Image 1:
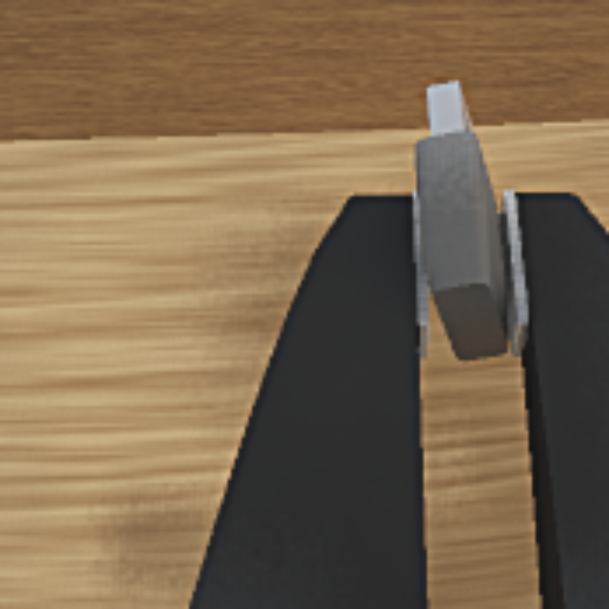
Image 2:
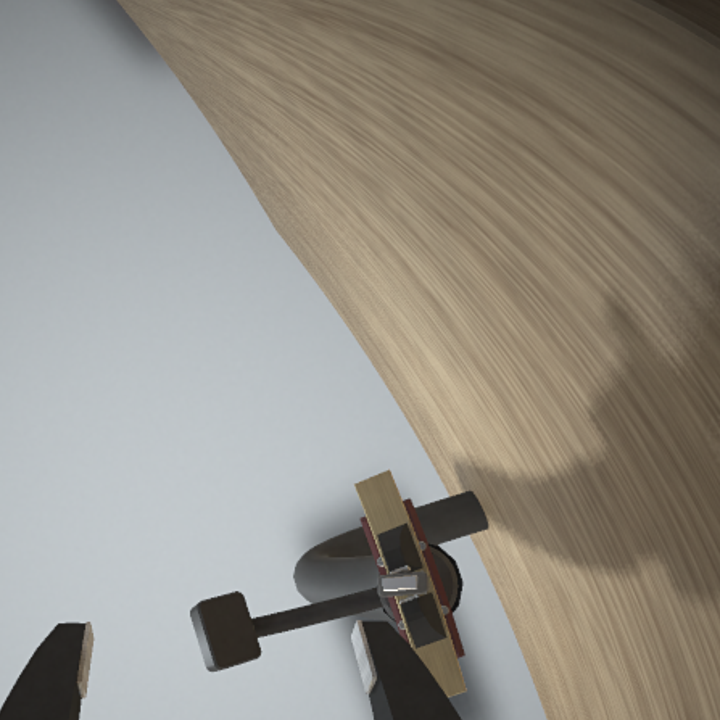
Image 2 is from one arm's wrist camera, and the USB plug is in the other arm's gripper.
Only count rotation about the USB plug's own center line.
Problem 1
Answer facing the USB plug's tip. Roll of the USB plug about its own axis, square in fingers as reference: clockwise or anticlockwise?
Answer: clockwise
